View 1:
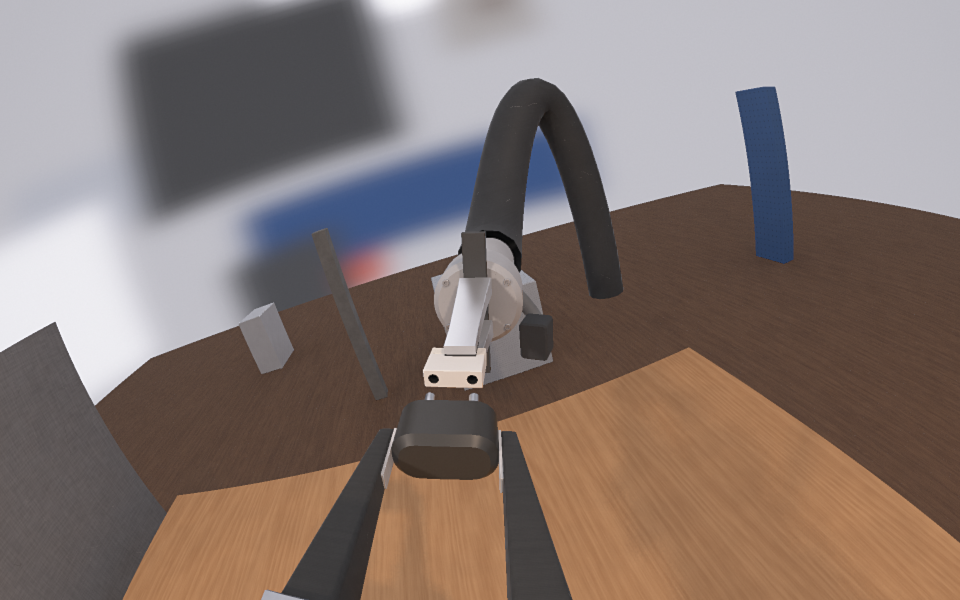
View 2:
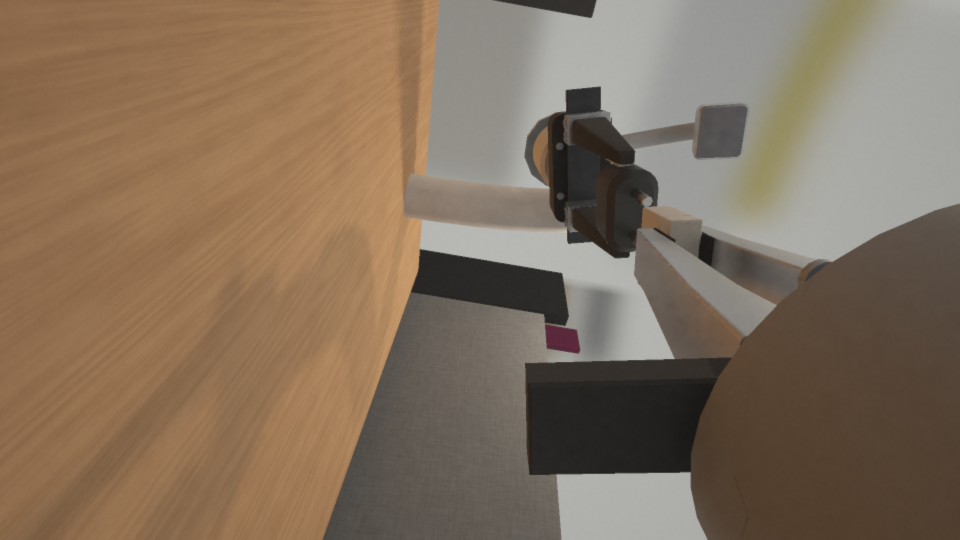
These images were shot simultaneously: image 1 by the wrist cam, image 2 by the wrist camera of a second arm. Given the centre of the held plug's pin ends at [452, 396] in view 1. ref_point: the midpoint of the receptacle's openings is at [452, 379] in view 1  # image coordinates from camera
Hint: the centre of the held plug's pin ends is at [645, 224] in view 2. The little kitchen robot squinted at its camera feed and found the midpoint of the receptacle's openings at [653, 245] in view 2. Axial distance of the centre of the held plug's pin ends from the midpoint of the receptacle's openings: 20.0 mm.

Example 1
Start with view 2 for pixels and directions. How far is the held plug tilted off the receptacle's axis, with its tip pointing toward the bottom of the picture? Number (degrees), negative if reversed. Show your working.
Tip at [645, 224]
30 mm back along its center line: [624, 205]
If it were straight, that would be at [623, 211]
The difference has a component of 5.4 px toward the top of the picture
At about 2.12 px/mm, that's 5.4 / 2.12 = 2.5 mm
Its back end leans asin(2.5 / 30) = 5° that way, so its tip points toward the bottom of the picture
So: 5

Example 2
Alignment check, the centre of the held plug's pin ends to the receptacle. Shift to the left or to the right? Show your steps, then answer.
Tip at [645, 224], receptacle at [653, 245]
Gap along the axis ≈ 20.0 mm
Pushed straight in, it lands at [665, 236]
Its miss has a component of 10.3 px to the right
Scale that way ≈ 2.81 px/mm
Offset = 10.3 / 2.81 = 3.7 mm
So: left

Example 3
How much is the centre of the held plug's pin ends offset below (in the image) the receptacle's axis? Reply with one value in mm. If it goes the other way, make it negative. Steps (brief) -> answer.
Tip at [645, 224], receptacle at [653, 245]
Gap along the axis ≈ 20.0 mm
Pushed straight in, it lands at [665, 236]
Its miss has a component of 9.2 px toward the top of the picture
Scale that way ≈ 2.72 px/mm
Offset = 9.2 / 2.72 = 3.4 mm
So: -3.4

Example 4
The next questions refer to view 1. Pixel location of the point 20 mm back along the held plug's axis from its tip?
[448, 425]

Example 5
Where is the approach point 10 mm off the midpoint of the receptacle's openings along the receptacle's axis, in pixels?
[449, 390]

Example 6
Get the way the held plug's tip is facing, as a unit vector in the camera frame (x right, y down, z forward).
[0.00, -0.34, 0.94]

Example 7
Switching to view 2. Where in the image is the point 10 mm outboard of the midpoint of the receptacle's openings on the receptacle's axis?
[643, 239]

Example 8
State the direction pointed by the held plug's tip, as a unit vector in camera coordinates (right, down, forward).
[-0.03, 0.40, -0.92]

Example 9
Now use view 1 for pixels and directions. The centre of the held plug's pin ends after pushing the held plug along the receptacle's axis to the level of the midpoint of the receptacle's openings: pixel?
[458, 372]

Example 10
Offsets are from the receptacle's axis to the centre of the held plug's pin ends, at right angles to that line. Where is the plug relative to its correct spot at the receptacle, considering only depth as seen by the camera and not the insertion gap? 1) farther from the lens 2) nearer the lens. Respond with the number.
2

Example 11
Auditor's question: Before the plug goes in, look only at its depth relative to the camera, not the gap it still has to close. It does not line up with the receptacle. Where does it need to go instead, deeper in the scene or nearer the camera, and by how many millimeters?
Deeper in the scene, 4.6 mm

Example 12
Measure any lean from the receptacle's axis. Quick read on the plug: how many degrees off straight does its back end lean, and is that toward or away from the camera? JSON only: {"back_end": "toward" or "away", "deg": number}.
{"back_end": "toward", "deg": 2}

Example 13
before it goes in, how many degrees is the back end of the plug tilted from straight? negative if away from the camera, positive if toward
+2°
